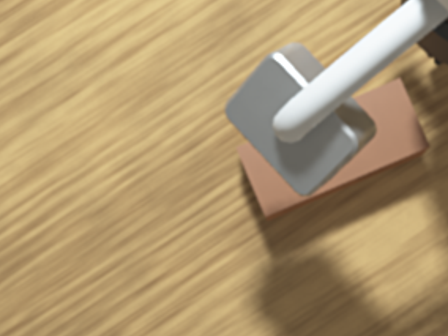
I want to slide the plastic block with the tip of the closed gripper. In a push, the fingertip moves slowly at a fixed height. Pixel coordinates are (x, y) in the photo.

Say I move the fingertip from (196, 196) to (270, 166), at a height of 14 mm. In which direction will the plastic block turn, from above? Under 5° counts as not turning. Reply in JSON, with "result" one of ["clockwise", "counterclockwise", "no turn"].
{"result": "no turn"}
